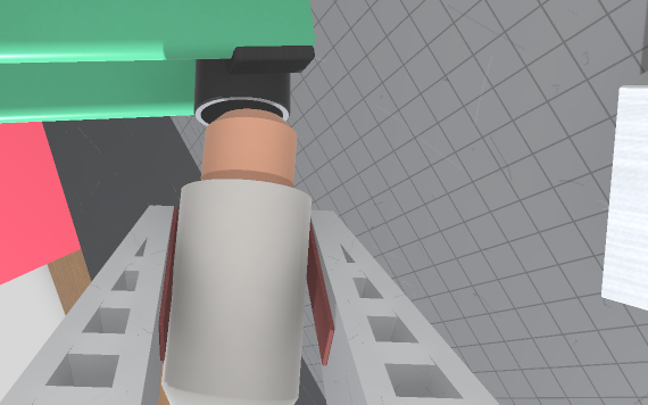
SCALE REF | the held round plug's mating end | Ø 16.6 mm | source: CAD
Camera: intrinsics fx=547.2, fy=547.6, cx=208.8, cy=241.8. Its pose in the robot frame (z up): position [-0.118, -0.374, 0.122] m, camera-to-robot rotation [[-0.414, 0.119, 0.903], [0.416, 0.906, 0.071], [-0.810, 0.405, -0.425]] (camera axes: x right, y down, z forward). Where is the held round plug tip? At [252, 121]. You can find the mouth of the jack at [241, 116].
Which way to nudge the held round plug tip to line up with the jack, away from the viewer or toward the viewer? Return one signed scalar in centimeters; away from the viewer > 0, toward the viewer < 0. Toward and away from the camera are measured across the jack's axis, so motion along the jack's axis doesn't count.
1.4
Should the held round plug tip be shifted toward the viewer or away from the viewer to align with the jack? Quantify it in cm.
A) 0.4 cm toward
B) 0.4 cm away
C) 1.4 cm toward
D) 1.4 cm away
D
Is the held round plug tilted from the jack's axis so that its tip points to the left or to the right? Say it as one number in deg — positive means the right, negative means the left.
4
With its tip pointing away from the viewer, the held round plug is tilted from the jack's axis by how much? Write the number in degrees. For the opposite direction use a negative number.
0
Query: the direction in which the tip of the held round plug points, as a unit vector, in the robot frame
[-0.02, -0.84, -0.54]
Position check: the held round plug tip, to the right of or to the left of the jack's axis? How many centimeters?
right, 0.2 cm
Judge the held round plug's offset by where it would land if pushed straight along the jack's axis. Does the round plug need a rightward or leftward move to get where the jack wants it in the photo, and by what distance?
Leftward, 2 mm
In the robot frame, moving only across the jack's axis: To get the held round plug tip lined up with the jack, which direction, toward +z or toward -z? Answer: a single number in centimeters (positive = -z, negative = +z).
0.4
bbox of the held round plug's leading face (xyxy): [220, 108, 284, 132]
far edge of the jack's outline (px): [241, 130]
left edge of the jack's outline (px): [200, 115]
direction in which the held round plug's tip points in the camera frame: [0.09, -0.99, 0.15]
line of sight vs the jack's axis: 69°
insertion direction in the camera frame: [0.03, -0.99, 0.14]
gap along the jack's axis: 0.6 cm
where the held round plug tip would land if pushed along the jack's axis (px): [252, 87]
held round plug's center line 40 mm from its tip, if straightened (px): [247, 346]
